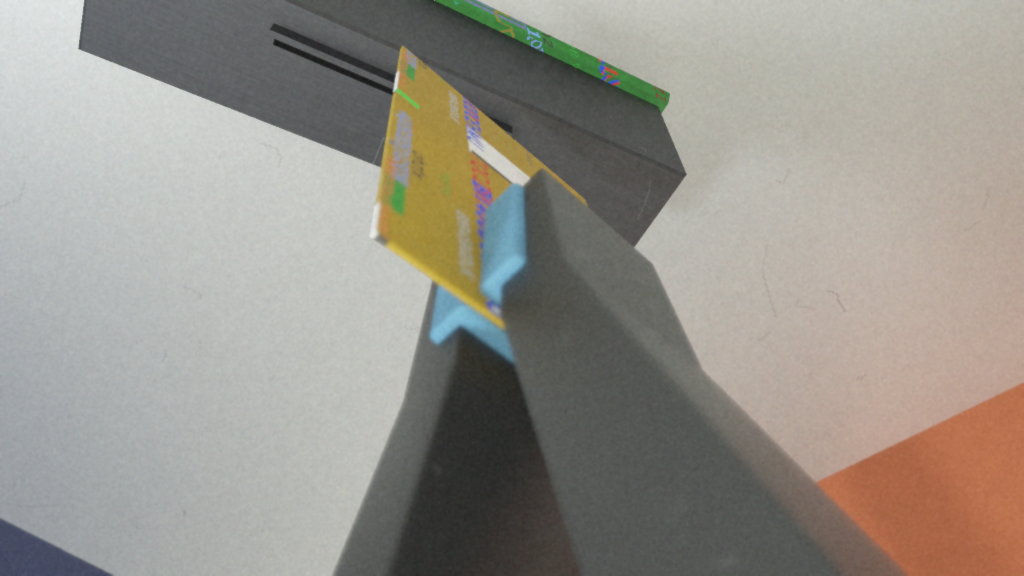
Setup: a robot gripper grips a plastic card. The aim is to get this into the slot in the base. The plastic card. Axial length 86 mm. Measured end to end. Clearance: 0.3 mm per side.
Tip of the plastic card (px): (498, 128)
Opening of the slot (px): (394, 92)
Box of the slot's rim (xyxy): [276, 40, 501, 140]
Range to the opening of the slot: 17.2 cm
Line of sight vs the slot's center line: 25 degrees
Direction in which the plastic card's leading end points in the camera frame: [-0.09, -0.51, 0.85]
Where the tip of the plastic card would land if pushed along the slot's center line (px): (498, 113)
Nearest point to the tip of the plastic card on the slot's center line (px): (390, 107)
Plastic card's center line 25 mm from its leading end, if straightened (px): (500, 187)

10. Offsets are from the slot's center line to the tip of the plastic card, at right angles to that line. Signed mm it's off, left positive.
-24 mm

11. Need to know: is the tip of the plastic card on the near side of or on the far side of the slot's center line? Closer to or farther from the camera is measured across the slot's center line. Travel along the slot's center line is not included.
Far side

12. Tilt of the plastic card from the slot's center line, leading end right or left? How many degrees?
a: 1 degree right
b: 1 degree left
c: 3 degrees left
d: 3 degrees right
c

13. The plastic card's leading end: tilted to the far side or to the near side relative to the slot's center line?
Far side

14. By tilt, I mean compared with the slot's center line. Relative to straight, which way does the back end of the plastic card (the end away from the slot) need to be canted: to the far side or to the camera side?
Far side

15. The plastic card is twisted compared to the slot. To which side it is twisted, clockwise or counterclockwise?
Clockwise

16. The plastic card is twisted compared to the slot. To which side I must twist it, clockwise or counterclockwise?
Counterclockwise
